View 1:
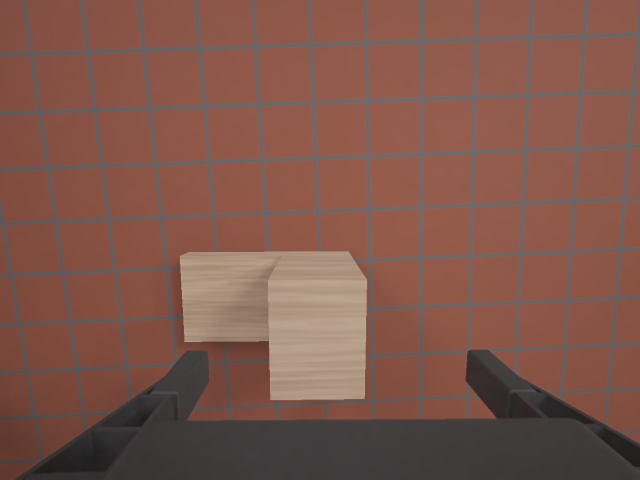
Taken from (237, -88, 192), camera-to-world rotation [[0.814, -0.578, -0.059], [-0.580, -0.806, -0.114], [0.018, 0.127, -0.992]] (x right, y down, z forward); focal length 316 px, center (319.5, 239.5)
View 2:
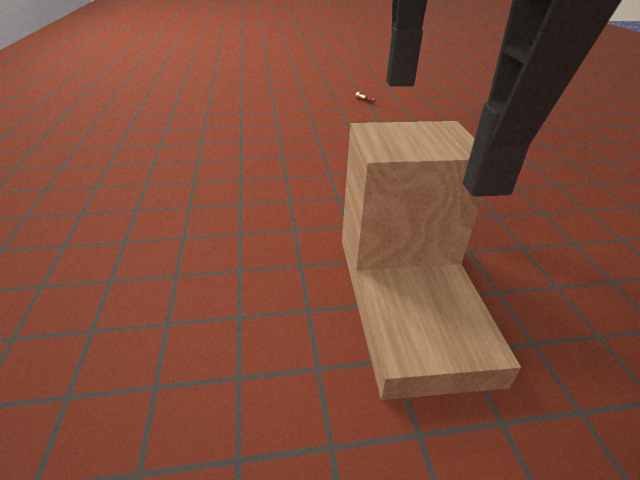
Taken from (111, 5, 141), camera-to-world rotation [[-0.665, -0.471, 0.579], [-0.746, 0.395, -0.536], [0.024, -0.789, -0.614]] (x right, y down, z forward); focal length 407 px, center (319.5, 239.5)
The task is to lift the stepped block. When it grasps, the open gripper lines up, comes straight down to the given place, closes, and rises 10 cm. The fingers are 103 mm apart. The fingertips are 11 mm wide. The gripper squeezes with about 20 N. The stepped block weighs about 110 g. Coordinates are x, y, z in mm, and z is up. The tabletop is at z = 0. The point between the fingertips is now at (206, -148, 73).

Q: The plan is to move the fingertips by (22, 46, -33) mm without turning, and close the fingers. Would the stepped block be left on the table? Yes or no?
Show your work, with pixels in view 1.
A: Open fingertips: (208, 233) and (421, 234)
Their height above the table: 40 mm
Way in: clear.
Between the pads: nothing. They close 10 mm to the side of it.
Answer: Yes

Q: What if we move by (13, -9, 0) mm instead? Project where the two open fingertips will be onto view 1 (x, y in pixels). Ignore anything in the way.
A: (249, 366) and (505, 365)

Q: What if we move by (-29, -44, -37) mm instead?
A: (241, 422) and (432, 421)

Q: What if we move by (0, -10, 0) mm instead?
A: (223, 384) and (478, 383)

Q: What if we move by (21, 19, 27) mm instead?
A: (194, 327) and (531, 327)
